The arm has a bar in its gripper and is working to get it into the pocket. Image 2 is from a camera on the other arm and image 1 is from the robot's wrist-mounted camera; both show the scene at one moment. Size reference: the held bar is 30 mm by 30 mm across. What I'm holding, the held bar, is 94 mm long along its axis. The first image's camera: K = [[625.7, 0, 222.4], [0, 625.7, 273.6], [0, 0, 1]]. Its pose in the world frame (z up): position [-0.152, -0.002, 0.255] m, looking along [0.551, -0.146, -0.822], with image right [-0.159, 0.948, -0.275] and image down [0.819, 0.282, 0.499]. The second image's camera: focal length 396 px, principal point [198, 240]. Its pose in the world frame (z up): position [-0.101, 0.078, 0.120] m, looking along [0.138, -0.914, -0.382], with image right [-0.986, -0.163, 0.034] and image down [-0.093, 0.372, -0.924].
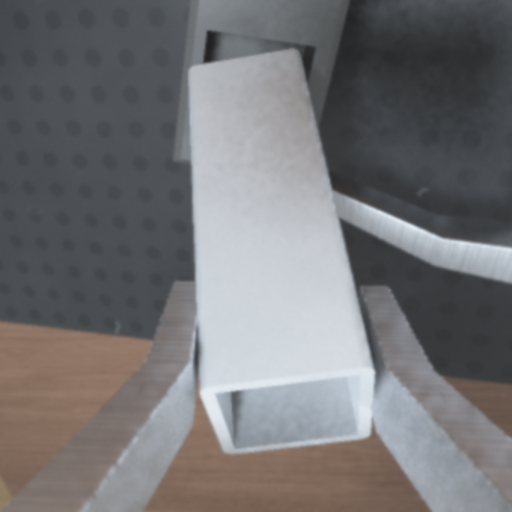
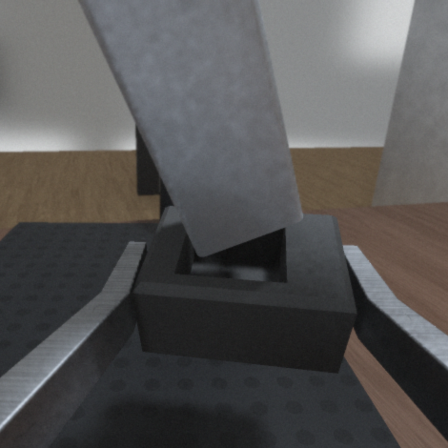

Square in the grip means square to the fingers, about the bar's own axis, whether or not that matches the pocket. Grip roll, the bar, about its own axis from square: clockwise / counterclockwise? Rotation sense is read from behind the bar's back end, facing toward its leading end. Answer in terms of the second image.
Counterclockwise
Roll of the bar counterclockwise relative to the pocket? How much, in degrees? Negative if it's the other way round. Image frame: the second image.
18
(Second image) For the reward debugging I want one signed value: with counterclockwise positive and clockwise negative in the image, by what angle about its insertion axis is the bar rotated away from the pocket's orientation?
18°
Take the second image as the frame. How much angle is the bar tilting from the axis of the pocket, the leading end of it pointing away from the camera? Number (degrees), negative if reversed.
5
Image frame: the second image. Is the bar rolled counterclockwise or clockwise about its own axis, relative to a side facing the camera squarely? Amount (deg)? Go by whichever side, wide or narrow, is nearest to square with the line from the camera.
3 degrees counterclockwise
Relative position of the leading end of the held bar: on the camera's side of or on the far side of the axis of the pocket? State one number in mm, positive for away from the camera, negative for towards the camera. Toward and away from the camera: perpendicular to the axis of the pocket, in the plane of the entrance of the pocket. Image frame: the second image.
1.2
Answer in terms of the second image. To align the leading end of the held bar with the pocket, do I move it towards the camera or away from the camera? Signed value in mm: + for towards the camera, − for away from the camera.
1.2
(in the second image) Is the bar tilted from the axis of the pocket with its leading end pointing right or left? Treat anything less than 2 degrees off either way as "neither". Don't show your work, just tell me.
Right
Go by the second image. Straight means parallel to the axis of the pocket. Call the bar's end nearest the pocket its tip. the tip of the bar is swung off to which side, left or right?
right
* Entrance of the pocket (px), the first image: [252, 92]
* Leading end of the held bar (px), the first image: [249, 104]
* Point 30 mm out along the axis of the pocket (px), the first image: [255, 131]
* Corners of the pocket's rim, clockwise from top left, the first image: [206, 29], [316, 46], [293, 148], [193, 134]
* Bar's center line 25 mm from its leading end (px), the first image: [257, 164]
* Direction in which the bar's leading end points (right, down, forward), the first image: [-0.06, -0.78, 0.62]
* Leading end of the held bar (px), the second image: [237, 208]
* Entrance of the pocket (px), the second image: [234, 243]
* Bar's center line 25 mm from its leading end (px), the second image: [212, 133]
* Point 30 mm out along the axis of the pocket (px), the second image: [236, 153]
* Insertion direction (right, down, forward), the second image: [0.03, 0.79, 0.61]
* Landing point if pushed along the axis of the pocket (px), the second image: [236, 241]
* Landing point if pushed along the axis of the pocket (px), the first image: [248, 89]
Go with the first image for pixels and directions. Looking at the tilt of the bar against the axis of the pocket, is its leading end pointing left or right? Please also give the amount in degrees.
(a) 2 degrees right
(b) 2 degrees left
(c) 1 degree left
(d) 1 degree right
b
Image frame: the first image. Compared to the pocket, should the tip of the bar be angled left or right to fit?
Right.
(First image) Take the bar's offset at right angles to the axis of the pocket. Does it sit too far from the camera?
No.
